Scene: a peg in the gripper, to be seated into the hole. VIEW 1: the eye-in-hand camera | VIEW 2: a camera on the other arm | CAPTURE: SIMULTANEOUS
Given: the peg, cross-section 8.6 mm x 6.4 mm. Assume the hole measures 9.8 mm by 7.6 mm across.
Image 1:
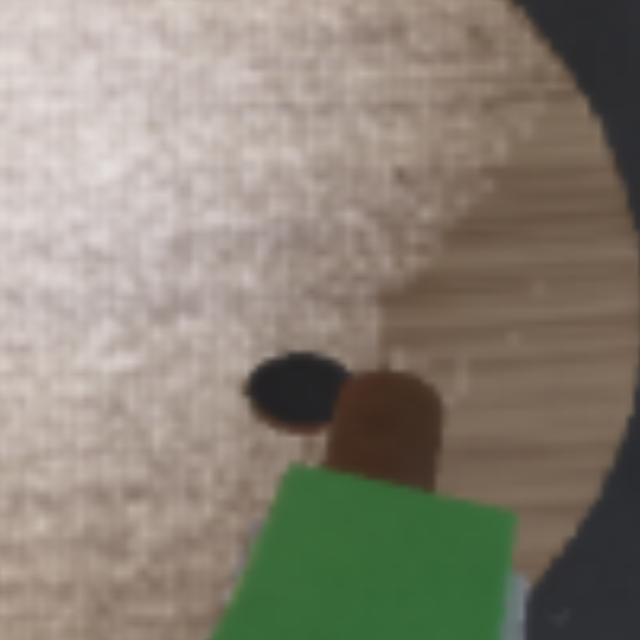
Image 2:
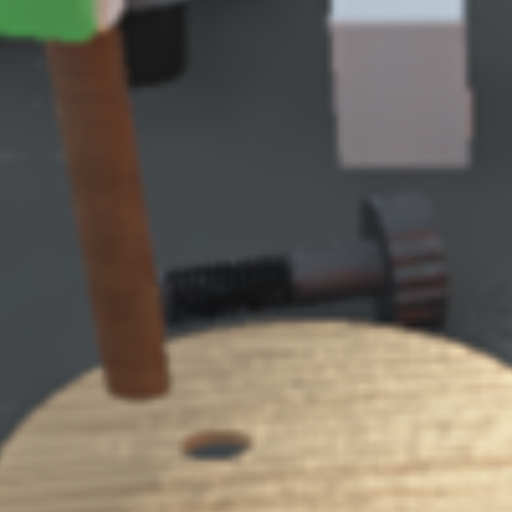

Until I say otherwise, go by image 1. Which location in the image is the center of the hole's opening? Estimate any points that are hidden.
(302, 393)
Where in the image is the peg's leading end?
(391, 407)
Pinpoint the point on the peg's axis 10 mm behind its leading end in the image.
(383, 446)
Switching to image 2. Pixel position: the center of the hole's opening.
(216, 445)
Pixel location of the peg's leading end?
(139, 387)
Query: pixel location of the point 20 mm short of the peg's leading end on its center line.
(117, 255)
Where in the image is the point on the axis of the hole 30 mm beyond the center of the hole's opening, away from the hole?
(195, 250)
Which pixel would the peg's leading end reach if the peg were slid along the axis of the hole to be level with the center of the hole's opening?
(148, 461)
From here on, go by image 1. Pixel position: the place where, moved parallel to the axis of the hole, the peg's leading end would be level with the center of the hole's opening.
(403, 360)
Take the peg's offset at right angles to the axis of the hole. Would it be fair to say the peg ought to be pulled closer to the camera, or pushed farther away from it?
pushed
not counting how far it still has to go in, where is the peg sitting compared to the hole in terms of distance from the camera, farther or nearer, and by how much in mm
nearer, 6 mm
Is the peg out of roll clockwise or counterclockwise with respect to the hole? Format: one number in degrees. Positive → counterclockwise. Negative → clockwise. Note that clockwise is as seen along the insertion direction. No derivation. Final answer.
-15
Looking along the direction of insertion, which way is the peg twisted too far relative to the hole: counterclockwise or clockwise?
clockwise
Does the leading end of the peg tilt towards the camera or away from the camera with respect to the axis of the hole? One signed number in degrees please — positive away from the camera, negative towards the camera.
+2
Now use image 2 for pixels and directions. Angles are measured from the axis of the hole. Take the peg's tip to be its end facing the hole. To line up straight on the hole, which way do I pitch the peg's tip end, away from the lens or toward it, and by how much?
Toward the lens, 2°
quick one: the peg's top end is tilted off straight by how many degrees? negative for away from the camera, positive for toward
+2°
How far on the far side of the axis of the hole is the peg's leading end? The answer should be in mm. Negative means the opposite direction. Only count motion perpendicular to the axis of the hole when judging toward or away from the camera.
-2
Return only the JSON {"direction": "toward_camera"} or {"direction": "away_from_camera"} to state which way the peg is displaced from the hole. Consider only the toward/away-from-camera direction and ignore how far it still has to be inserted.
{"direction": "toward_camera"}
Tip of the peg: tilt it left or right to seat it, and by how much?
Left by 2°
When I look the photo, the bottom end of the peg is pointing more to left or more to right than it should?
right
